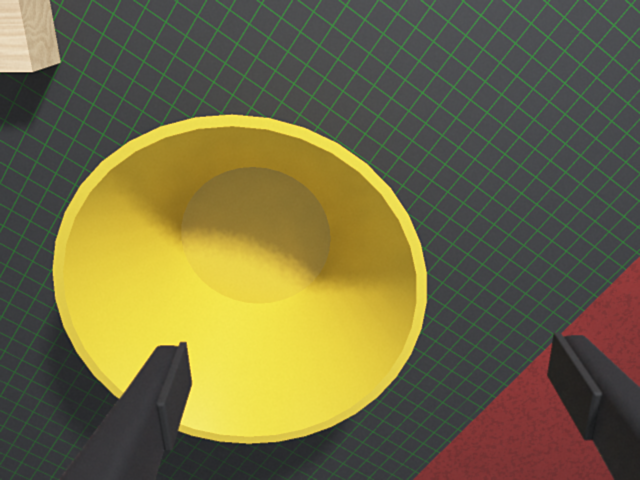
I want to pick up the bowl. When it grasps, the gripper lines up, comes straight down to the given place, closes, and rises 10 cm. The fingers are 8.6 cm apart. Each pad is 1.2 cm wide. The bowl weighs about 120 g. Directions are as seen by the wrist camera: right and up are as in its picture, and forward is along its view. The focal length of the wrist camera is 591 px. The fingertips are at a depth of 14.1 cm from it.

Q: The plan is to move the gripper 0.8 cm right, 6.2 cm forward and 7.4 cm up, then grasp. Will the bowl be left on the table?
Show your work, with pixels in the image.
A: Open fingertips: [251, 110] and [501, 104]
Their height above the table: 3.4 cm
Way in: a finger hits the bowl at [242, 117].
Answer: Yes.

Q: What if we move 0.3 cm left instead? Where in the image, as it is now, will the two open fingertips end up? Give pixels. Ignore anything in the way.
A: [175, 362] and [535, 353]

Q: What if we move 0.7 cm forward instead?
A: [194, 356] and [536, 348]

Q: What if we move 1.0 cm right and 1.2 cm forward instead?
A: [239, 353] and [571, 345]

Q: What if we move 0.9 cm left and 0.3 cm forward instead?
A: [156, 360] and [509, 351]

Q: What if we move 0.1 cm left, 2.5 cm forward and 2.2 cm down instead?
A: [205, 421] and [509, 414]
